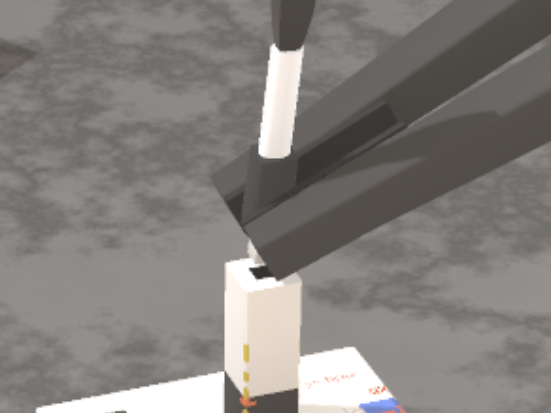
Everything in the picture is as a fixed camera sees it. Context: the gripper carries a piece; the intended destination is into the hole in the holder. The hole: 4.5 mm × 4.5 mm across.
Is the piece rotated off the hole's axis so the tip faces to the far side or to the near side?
far side
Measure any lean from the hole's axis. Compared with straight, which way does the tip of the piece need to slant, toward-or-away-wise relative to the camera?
Toward the camera
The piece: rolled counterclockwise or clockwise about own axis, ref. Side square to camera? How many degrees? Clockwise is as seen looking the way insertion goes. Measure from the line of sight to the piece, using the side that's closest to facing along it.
Hard to tell from this view: somewhere between 17° counterclockwise and 57° counterclockwise. I'd look again from closer, or from another side.
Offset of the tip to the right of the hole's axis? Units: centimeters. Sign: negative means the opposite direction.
-0.05
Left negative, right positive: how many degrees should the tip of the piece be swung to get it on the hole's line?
5°
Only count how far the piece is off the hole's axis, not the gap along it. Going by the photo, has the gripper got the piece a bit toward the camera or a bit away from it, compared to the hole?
A bit away from the camera, 2.1 mm.
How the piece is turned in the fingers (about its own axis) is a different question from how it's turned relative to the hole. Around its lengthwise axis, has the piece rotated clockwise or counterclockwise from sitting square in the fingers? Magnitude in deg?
Unclear from this view: somewhere between 34° clockwise and 7° counterclockwise. I'd look again from closer, or from another side.
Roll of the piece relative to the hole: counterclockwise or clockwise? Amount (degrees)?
Hard to tell from this view: probably between 19° clockwise and 22° counterclockwise. A closer look or another angle would help.
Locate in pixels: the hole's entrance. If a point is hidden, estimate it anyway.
(263, 272)
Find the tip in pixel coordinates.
(260, 257)
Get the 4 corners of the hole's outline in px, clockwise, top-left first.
(248, 268), (269, 264), (277, 275), (256, 279)
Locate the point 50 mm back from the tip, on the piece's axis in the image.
(288, 40)
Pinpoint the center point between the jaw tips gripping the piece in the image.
(242, 228)
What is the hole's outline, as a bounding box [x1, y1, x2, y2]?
[248, 264, 277, 279]
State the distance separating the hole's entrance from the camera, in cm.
52.6 cm
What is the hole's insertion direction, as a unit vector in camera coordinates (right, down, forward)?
[0.02, 0.91, 0.41]
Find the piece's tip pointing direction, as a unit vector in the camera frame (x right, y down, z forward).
[-0.07, 0.88, 0.47]
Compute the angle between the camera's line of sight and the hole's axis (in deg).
59°
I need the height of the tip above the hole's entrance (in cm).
0.21 cm
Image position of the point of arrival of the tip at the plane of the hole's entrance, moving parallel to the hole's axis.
(260, 266)
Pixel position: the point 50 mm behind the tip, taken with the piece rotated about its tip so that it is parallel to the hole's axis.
(264, 32)
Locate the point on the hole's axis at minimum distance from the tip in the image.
(263, 263)
